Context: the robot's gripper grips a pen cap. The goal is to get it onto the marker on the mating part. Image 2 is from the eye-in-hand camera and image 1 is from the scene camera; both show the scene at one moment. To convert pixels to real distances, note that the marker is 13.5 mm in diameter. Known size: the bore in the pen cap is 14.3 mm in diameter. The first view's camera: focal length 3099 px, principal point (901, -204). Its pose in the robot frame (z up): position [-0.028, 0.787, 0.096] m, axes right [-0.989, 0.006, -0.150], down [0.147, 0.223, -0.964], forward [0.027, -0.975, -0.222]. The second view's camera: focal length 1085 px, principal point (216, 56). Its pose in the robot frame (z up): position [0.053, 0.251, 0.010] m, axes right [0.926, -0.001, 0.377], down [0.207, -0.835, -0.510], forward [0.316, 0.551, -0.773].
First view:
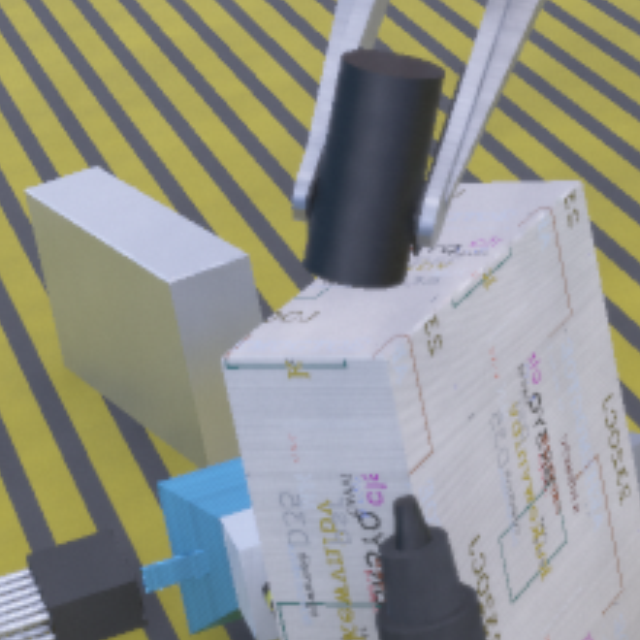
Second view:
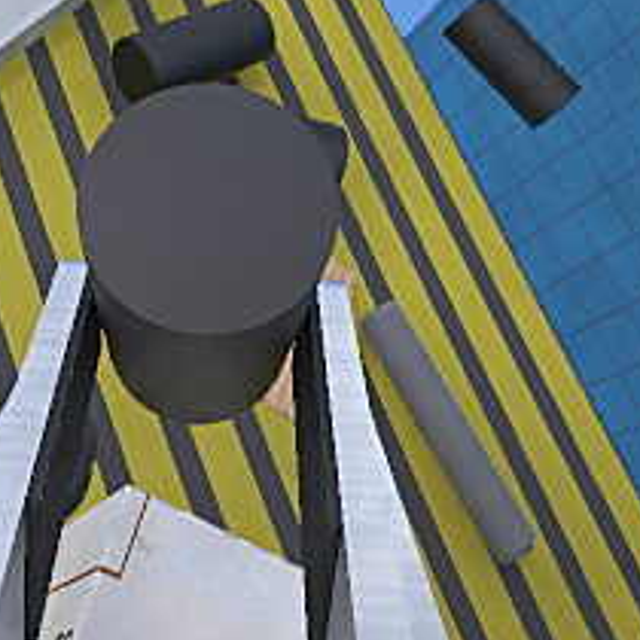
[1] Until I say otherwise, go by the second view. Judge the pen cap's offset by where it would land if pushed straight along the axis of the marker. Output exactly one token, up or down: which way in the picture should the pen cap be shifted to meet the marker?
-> up

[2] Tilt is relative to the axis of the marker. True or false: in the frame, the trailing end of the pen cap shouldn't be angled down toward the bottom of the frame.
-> True

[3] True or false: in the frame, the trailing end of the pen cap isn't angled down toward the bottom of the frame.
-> False

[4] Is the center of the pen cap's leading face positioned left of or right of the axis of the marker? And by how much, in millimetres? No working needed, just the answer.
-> 1 mm right

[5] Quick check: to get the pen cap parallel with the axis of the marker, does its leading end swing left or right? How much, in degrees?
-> 20.1° left

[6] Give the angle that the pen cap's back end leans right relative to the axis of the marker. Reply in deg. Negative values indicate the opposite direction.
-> -20.1

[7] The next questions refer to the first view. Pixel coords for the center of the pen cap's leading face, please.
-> (354, 272)

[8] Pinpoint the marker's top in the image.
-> (404, 500)

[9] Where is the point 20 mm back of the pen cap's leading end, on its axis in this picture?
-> (375, 160)

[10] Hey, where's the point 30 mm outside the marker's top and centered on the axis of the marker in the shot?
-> (372, 340)

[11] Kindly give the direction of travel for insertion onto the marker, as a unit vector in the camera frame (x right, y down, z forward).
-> [0.15, 0.96, 0.22]

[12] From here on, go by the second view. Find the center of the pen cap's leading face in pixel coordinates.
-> (198, 330)

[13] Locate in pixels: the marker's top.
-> (70, 426)

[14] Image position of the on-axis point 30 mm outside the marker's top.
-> (147, 357)

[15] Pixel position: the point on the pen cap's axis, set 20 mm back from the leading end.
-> (202, 272)

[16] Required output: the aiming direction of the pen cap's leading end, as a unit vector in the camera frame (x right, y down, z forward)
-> [-0.03, 0.46, 0.89]

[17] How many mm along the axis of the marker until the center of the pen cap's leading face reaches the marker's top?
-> 42 mm

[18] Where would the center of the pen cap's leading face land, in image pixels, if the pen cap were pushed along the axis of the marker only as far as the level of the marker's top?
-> (77, 435)

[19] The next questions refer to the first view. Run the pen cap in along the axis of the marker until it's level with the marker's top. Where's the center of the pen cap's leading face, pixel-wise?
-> (400, 498)

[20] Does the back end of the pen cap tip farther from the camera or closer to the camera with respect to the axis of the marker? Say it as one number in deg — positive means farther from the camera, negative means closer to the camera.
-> 1.5

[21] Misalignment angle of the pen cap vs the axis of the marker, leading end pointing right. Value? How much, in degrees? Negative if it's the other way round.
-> -21.1

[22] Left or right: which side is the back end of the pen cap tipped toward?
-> Right

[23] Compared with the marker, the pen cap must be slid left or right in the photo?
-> Right

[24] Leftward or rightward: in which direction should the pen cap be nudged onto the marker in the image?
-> Rightward
